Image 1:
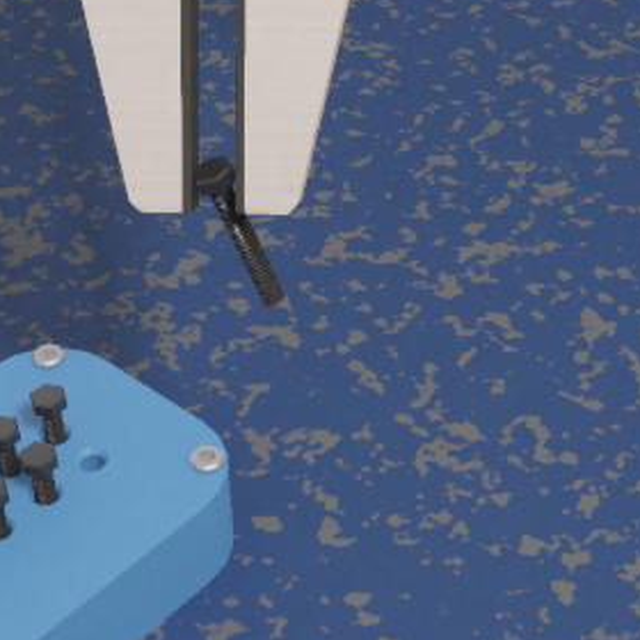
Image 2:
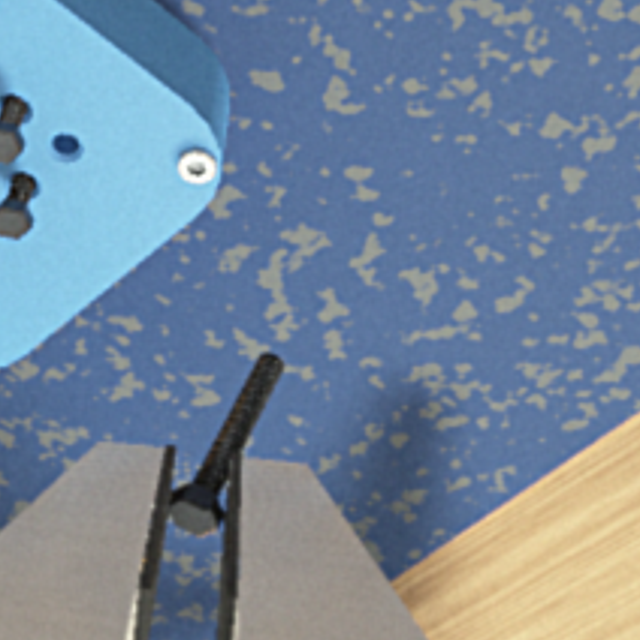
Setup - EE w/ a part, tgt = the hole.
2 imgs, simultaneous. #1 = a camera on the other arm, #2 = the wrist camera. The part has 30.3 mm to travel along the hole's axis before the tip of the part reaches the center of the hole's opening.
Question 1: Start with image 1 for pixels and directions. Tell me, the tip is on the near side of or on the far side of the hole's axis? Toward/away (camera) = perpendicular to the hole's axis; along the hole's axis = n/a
near side
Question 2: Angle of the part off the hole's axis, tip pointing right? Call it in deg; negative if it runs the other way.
18
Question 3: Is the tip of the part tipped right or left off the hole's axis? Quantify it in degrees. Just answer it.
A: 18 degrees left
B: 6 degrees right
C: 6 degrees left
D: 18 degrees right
D
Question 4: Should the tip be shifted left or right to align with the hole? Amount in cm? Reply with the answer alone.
2.58 cm left
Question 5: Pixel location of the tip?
[274, 298]
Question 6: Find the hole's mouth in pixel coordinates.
[91, 459]
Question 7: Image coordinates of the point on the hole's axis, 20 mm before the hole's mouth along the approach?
[73, 350]
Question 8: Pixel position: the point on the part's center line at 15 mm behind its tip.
[229, 206]
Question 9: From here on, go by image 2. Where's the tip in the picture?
[272, 361]
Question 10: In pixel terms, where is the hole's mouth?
[64, 147]
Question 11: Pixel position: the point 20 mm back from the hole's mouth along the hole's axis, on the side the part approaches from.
[32, 257]
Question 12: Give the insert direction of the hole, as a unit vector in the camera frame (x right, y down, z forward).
[0.07, -0.57, 0.82]
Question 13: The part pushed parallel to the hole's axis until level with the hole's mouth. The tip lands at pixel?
[283, 179]
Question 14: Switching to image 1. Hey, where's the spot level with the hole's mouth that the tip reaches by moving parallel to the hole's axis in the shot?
[282, 472]
